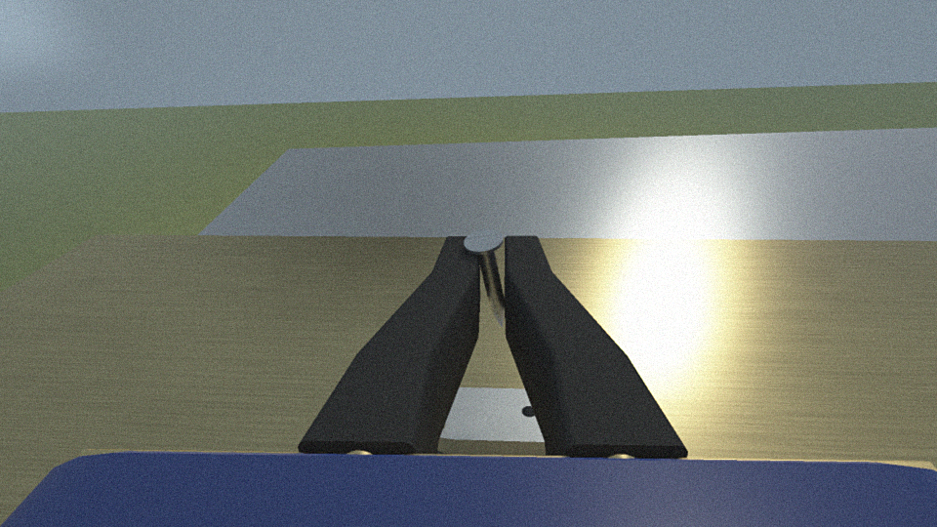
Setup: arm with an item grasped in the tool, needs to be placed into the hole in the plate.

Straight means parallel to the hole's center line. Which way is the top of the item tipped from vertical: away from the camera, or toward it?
toward
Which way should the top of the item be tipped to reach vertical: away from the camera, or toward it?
away
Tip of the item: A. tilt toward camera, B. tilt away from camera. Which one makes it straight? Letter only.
A
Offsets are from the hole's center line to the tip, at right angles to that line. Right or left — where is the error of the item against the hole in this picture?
Left
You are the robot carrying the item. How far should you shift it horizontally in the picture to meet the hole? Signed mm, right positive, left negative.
+8.9 mm
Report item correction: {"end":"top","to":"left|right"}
{"end":"top","to":"right"}
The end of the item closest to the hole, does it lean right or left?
It leans right.
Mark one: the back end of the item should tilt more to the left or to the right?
right
